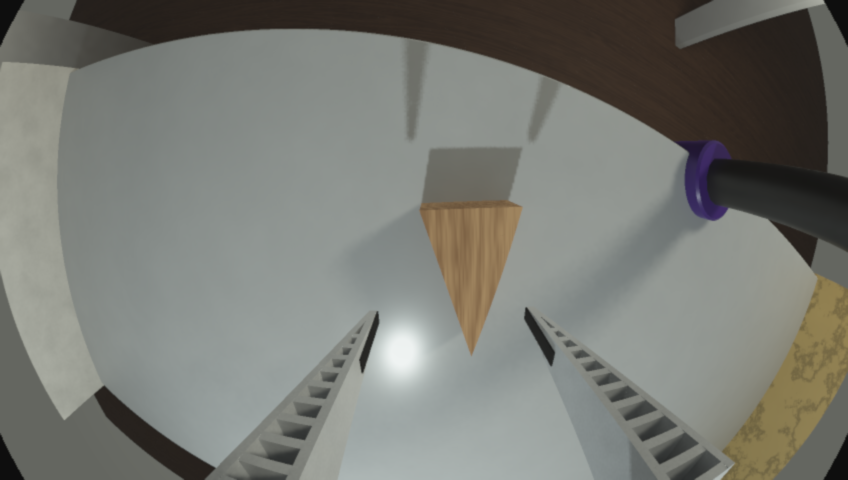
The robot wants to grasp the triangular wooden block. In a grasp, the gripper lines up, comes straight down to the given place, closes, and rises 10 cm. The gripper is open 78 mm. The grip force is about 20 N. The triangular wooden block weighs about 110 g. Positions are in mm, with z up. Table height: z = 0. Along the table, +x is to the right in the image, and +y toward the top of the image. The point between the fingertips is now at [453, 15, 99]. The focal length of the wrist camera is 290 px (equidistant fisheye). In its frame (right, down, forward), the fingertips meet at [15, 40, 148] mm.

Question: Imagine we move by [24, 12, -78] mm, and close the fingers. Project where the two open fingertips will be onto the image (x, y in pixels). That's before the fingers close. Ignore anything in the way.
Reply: [426, 253] and [525, 251]

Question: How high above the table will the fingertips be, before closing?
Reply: 20 mm

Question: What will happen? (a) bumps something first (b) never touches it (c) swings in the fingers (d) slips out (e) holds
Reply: e
